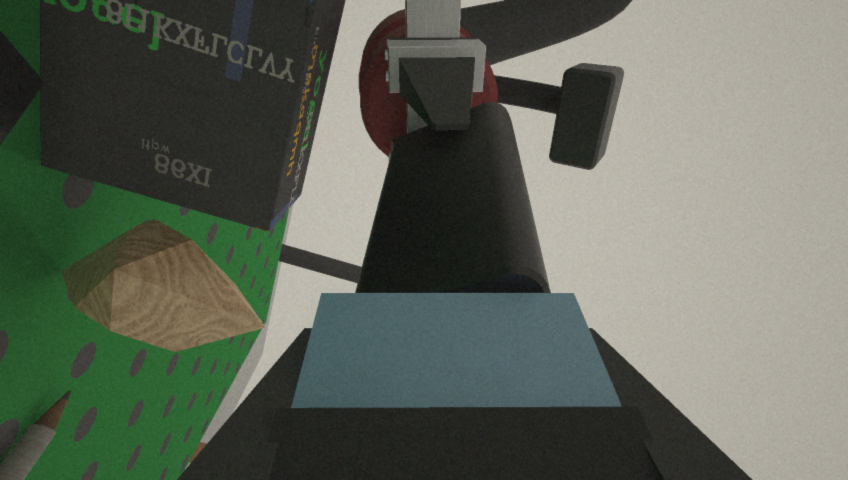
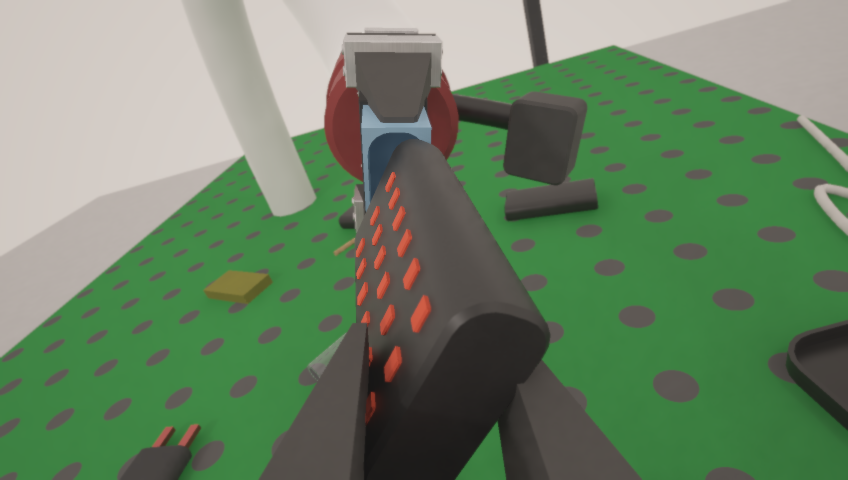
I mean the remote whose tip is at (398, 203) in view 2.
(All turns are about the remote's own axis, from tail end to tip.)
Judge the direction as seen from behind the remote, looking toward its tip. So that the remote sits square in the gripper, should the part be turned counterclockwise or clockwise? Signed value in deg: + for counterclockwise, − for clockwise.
24
